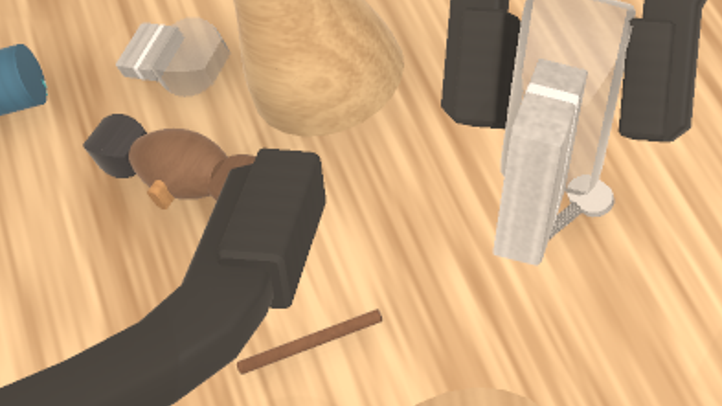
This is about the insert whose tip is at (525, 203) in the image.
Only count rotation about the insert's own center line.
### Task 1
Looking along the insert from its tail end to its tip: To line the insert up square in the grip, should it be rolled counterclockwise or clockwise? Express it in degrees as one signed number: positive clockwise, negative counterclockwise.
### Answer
16

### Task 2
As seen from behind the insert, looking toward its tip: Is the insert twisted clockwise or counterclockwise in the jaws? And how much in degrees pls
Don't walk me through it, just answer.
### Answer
Counterclockwise, 16°

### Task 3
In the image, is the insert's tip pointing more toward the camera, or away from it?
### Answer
Toward
